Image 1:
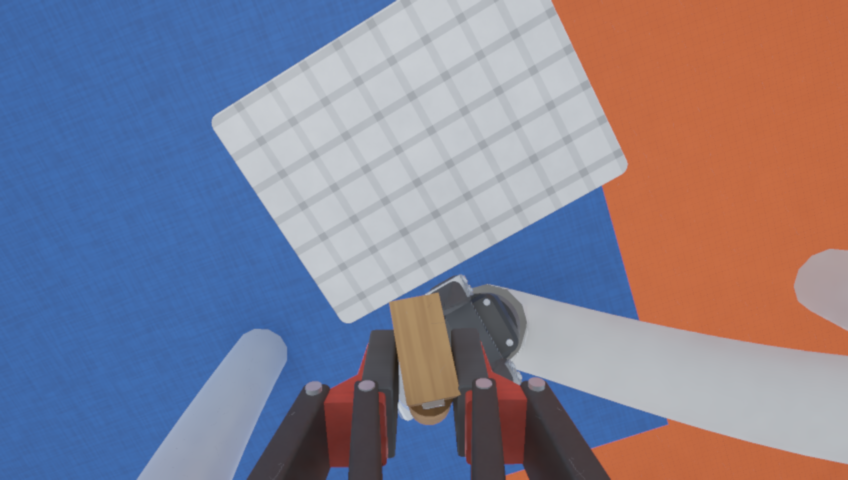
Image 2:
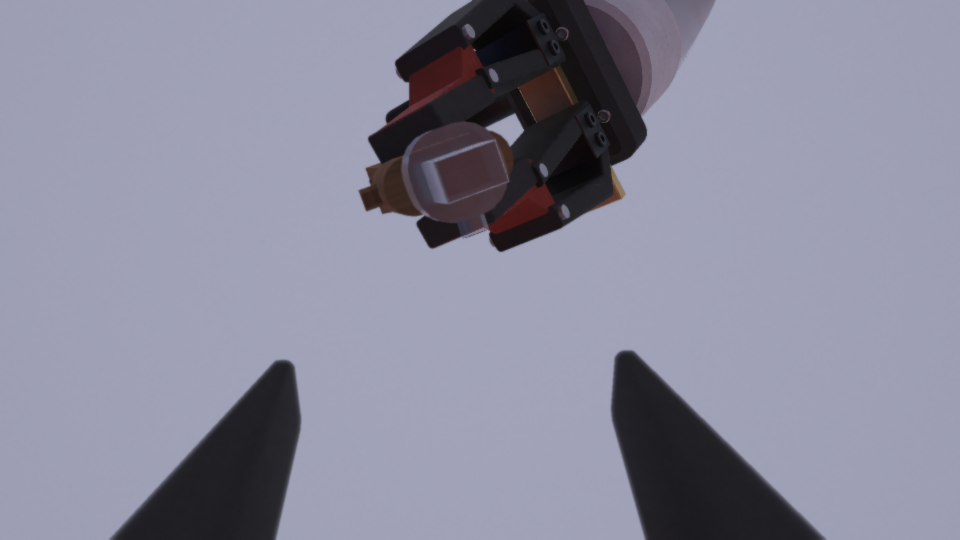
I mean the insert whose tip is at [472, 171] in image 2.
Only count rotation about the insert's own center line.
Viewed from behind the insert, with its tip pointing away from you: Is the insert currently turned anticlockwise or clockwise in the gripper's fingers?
anticlockwise
